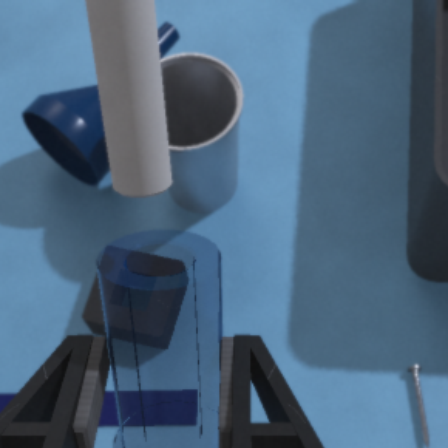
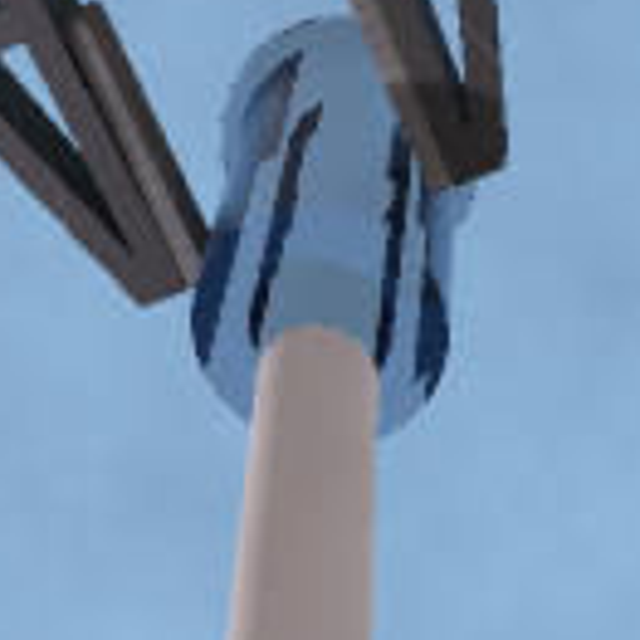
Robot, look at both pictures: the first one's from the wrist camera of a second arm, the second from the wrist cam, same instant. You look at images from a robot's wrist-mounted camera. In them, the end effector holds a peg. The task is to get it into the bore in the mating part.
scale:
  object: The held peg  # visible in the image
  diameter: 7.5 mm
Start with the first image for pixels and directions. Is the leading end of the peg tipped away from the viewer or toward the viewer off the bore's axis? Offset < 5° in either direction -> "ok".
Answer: ok

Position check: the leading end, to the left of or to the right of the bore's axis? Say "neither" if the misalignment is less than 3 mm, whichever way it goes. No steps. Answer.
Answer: neither

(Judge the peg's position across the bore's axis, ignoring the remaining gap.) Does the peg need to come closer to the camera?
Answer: No.

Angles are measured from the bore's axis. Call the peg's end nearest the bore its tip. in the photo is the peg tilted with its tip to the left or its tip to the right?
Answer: right

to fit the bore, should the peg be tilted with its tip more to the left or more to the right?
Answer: left
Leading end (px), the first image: (143, 187)
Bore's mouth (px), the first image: (159, 257)
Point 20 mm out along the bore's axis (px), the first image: (147, 110)
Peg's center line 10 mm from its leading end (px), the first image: (133, 107)
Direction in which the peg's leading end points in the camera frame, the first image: [0.03, 0.79, 0.61]
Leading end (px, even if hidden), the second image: (318, 378)
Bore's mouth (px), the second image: (320, 331)
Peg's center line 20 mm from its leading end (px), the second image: (307, 532)
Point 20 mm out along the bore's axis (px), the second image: (297, 467)
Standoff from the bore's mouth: 11 mm
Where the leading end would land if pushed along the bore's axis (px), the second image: (329, 309)
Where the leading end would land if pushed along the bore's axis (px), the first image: (149, 261)
